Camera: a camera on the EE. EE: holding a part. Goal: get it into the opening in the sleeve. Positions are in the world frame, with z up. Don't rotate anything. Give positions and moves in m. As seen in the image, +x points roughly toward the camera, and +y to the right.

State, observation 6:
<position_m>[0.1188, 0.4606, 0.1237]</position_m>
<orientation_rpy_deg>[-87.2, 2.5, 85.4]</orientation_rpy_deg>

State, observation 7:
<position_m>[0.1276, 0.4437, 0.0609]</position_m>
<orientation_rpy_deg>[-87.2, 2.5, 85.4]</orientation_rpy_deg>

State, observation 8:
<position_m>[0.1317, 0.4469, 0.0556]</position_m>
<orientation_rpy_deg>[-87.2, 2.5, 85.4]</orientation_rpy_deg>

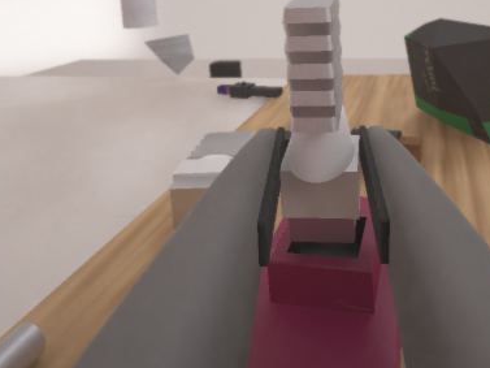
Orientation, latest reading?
[-87.2, 2.5, 85.4]
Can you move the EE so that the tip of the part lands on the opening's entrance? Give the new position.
[0.1323, 0.4475, 0.0528]
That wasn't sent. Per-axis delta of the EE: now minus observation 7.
[0.0041, 0.0032, -0.0053]
